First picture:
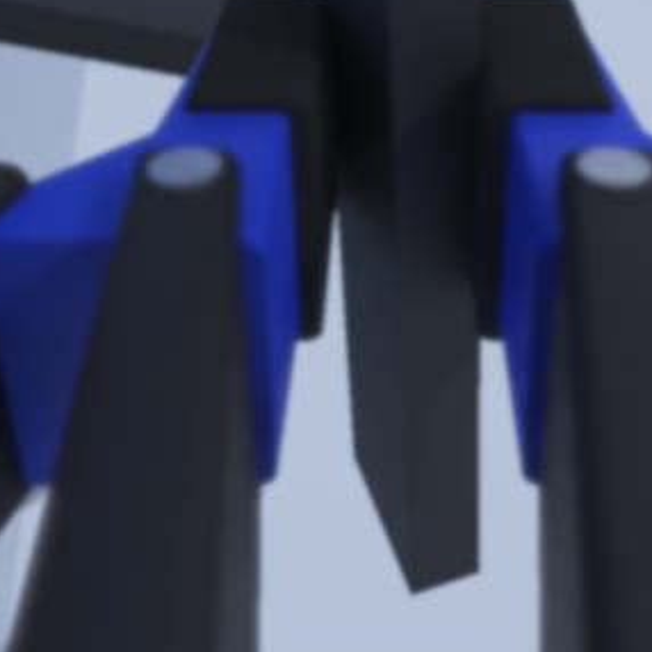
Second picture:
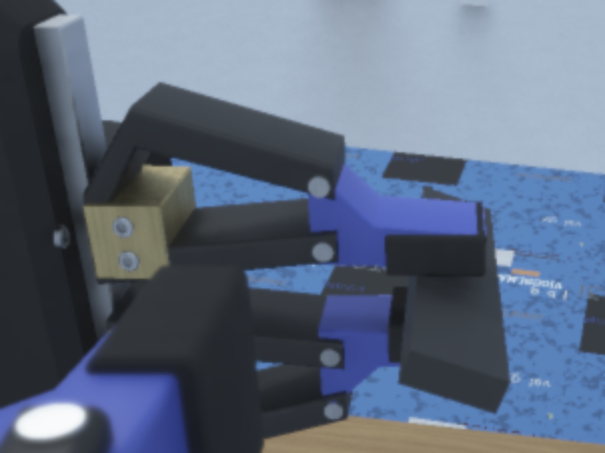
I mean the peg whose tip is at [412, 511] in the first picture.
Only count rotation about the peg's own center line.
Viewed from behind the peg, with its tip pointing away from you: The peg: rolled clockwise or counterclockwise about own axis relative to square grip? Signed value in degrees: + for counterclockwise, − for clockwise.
+19
